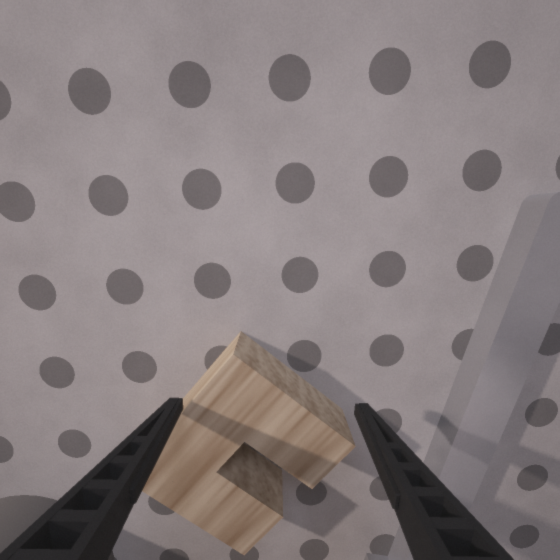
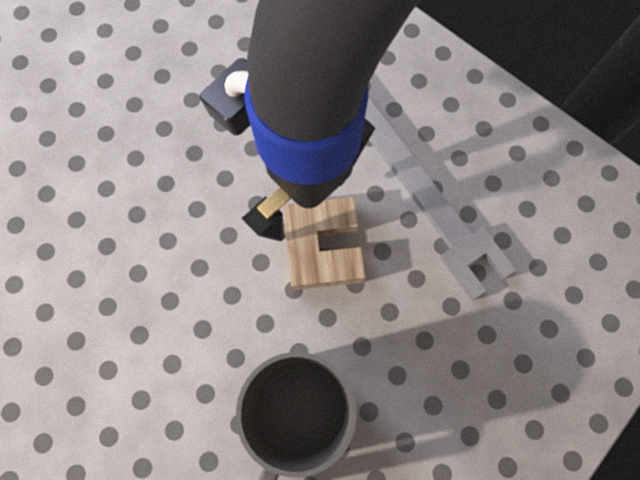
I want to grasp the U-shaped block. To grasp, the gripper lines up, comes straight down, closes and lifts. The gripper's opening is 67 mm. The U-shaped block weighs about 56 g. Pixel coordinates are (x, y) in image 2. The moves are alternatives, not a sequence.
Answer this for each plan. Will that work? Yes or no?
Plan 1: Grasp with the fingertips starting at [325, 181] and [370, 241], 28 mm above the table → No
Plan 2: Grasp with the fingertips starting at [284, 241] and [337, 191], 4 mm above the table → No
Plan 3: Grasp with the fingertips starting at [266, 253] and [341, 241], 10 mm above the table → Yes
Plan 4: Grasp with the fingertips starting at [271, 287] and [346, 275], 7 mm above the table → No
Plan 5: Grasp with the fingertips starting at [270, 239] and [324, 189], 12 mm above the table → No
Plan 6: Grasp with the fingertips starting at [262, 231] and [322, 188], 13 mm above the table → No
